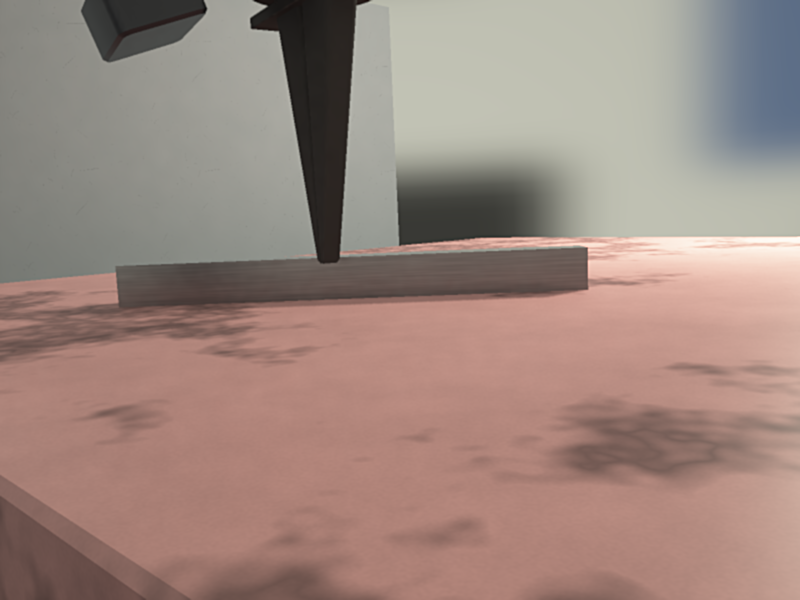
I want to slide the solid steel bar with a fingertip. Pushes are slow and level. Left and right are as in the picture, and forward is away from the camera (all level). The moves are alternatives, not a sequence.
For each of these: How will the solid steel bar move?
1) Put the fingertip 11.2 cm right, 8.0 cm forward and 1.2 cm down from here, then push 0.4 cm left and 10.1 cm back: It slides, and turns clockwise by about 25° (seen from above).
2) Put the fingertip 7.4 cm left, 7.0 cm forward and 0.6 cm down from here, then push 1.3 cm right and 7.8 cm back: It slides, and turns counterclockwise by about 25° (seen from above).
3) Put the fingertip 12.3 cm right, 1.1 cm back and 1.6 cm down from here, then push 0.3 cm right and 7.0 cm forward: It slides, and turns counterclockwise by about 15° (seen from above).
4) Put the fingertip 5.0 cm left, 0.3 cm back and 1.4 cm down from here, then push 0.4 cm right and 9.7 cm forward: It slides, and turns clockwise by about 30° (seen from above).
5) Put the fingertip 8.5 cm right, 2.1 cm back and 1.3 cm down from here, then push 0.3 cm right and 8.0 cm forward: It slides, and turns counterclockwise by about 15° (seen from above).
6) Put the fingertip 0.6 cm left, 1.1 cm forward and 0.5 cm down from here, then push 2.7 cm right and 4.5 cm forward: It slides along with almost no turn.
